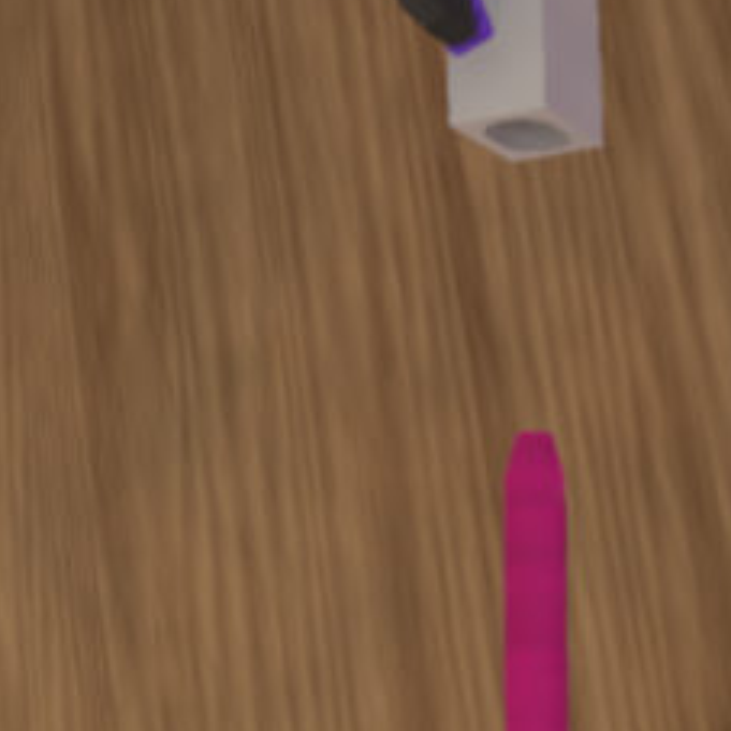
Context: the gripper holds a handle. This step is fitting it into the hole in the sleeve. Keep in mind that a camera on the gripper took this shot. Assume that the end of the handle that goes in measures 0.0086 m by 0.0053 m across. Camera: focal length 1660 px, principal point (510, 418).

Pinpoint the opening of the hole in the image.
(528, 136)
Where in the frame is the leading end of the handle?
(534, 436)
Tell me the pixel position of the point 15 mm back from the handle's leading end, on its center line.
(535, 607)
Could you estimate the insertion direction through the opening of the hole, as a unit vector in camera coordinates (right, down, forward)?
[-0.03, -0.99, 0.14]
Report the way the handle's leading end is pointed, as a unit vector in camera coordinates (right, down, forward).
[0.00, -0.98, 0.19]
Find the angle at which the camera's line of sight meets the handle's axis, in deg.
80°
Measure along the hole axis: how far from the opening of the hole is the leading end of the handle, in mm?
27 mm
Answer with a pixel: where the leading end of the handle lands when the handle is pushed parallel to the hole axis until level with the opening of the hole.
(524, 135)
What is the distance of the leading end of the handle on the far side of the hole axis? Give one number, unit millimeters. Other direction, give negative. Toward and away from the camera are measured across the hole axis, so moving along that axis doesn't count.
0
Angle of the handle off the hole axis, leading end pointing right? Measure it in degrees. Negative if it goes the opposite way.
+1
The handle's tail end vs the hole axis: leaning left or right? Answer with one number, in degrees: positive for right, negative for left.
-1
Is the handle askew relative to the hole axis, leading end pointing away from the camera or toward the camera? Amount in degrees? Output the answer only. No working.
Away, 3°
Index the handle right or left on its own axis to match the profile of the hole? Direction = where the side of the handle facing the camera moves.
Left
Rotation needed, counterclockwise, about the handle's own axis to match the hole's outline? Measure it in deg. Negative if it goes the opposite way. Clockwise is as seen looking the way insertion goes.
+26
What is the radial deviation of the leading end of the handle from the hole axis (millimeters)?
0 mm
